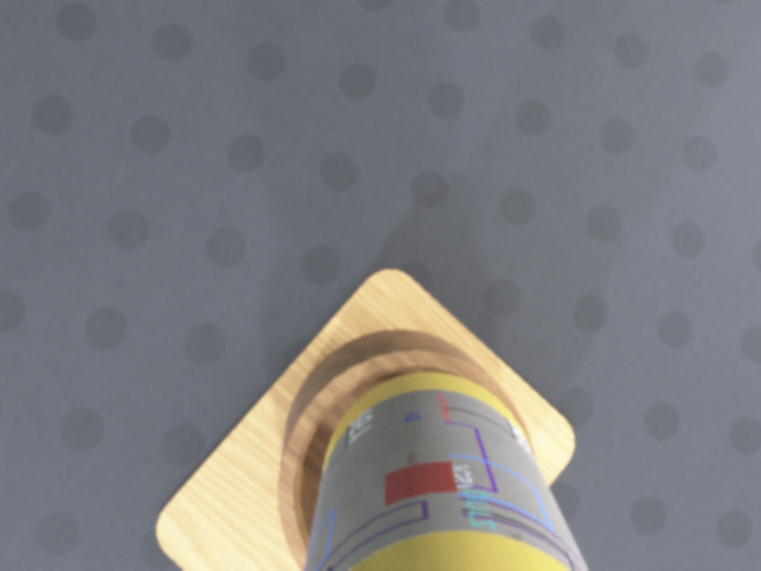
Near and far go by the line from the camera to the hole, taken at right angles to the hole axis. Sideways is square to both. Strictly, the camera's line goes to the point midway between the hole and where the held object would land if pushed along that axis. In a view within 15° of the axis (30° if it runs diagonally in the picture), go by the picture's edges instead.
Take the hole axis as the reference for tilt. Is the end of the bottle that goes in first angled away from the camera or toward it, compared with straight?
toward
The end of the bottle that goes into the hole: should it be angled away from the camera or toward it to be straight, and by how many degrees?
Away from the camera, 2°
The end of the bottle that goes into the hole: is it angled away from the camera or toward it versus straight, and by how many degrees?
Toward the camera, 2°
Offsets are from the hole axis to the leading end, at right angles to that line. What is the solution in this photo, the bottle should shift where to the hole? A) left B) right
A
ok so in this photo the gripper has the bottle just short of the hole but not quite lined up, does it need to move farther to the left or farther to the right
farther to the left
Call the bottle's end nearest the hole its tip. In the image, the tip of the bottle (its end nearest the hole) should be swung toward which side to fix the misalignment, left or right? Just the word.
left
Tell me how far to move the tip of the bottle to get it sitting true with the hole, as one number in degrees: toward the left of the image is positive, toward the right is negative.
7°
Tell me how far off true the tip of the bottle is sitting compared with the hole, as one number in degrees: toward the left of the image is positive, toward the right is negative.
-7°
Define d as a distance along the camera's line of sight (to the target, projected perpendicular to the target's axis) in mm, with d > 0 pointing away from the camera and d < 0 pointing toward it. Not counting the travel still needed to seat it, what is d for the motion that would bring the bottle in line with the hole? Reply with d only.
4
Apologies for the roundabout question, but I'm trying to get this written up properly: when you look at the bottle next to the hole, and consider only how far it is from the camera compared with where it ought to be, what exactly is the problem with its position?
It's too close to the camera
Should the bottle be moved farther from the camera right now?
Yes
